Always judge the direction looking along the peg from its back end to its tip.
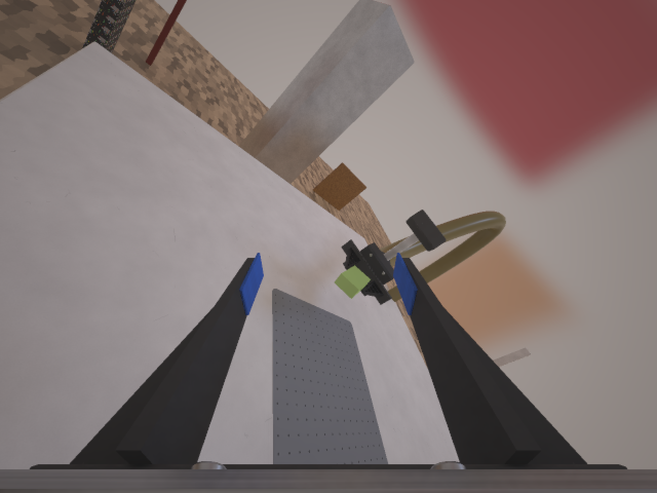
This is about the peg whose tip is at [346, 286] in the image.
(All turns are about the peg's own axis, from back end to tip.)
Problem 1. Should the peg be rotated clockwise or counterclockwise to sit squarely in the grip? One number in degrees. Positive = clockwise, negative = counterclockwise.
-15

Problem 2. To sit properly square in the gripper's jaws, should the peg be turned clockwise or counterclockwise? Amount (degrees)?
Counterclockwise, 15 degrees
